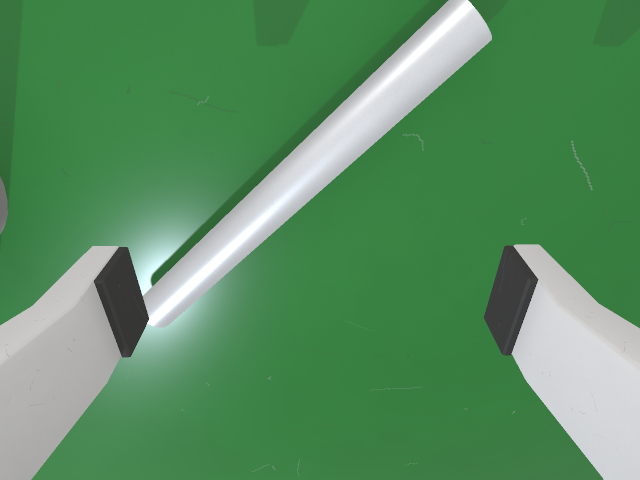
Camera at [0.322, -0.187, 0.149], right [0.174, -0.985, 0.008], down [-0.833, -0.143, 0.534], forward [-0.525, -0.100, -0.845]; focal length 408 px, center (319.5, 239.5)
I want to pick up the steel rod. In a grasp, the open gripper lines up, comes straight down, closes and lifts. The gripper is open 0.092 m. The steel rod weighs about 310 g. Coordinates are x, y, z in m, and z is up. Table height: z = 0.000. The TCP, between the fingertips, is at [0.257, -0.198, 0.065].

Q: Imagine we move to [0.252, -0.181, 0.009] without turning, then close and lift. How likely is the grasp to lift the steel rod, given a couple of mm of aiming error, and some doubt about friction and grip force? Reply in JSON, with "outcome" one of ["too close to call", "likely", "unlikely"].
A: {"outcome": "too close to call"}

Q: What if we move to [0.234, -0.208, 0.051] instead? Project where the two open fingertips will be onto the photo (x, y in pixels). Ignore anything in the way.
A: [192, 316] and [478, 315]

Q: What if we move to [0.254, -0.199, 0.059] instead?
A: [152, 279] and [484, 277]

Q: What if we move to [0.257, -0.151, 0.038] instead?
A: [14, 209] and [316, 208]

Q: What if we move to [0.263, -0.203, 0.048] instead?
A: [175, 232] and [495, 231]

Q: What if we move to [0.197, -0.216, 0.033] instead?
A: [221, 355] and [446, 354]
